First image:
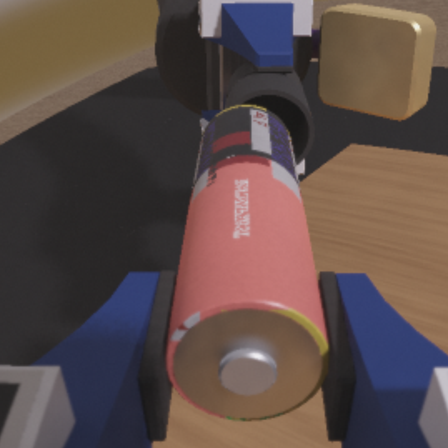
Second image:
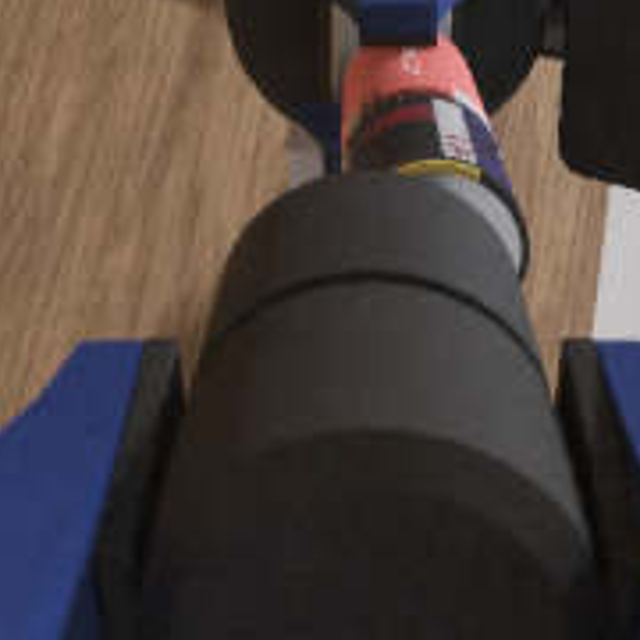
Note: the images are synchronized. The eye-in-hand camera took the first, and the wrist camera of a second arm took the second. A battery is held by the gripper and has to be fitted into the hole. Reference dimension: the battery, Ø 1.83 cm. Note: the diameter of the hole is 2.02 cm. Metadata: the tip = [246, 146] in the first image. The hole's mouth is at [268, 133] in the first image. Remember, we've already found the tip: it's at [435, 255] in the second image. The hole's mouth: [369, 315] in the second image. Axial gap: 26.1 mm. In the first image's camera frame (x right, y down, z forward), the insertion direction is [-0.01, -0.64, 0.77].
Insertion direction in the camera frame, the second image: [0.00, 0.54, -0.84]
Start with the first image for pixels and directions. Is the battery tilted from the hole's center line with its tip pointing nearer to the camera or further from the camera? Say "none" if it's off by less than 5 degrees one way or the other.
none
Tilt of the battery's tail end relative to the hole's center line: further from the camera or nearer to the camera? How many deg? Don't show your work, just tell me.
Further, 1 degree
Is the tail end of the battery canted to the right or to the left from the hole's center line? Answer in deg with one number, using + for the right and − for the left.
0
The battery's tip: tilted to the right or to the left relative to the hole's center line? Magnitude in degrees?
0 degrees
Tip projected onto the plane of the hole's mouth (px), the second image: [451, 380]
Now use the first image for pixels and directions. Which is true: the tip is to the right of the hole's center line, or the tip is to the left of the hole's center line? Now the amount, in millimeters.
Left, 5.1 mm
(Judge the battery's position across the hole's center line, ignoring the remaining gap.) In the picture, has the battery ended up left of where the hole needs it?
Yes
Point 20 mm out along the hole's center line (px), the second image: [369, 224]
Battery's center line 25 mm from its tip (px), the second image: [421, 174]
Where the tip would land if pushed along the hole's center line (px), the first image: [246, 109]
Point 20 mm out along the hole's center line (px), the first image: [270, 163]
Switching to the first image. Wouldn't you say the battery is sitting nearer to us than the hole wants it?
Yes
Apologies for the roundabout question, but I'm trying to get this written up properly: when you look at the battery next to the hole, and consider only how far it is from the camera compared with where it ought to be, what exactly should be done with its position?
Move it farther from the camera
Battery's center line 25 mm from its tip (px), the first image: [246, 201]
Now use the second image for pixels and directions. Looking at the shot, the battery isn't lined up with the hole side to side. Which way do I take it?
Left
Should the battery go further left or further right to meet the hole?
left
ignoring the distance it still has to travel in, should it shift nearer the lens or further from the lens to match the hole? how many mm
nearer the lens, 5.8 mm
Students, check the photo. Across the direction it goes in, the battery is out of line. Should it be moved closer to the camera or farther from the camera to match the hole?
Closer
